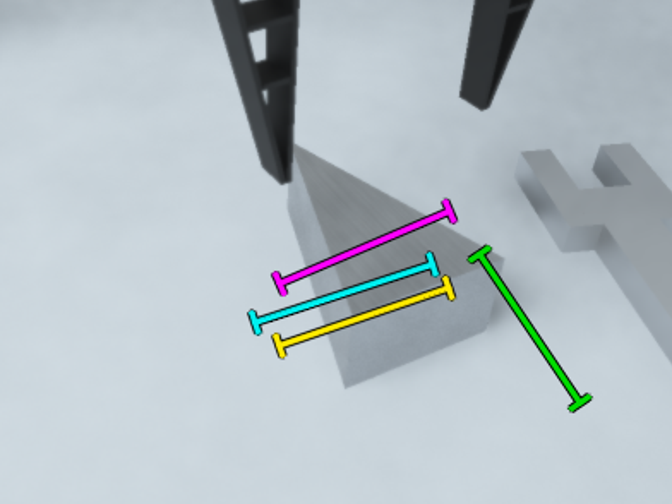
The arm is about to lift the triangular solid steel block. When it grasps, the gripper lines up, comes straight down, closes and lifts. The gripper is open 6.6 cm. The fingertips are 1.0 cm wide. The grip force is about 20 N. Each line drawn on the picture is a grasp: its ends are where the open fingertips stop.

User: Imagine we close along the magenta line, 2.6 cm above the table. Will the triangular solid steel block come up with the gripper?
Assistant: Yes
